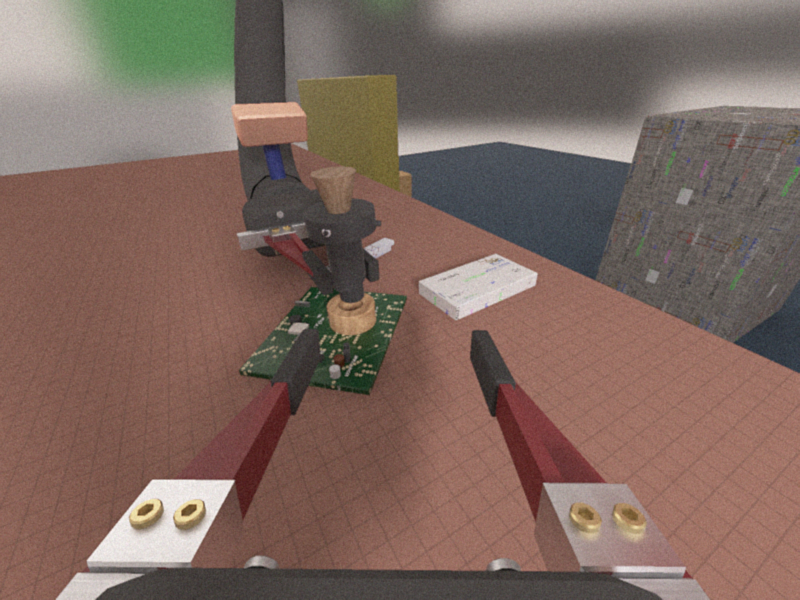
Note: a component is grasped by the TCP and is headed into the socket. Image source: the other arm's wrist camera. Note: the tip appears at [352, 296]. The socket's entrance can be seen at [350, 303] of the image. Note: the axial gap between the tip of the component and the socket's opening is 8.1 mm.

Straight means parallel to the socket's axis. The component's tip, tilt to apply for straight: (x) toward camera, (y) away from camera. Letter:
x

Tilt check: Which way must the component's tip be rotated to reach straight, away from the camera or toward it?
The tip must be rotated 2° toward the camera.

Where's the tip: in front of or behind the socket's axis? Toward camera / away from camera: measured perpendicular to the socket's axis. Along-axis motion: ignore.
In front

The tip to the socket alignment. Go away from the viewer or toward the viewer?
Away

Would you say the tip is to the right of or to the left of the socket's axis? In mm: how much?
Right, 1.5 mm

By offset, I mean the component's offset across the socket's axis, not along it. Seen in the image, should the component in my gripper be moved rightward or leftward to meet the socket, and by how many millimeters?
Leftward, 1.5 mm

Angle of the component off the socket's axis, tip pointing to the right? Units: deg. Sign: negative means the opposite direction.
1

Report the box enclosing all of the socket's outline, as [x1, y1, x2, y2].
[338, 297, 362, 310]

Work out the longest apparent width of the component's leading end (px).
24 px

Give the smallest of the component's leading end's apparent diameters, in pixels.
13 px

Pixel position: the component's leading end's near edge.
[353, 303]

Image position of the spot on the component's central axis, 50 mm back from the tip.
[340, 219]

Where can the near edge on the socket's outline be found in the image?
[351, 310]

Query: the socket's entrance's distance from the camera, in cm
22.7 cm

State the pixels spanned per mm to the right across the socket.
1.6

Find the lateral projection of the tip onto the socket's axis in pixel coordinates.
[349, 292]

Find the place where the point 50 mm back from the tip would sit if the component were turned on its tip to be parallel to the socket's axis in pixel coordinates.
[342, 218]

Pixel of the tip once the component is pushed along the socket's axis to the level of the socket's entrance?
[353, 307]
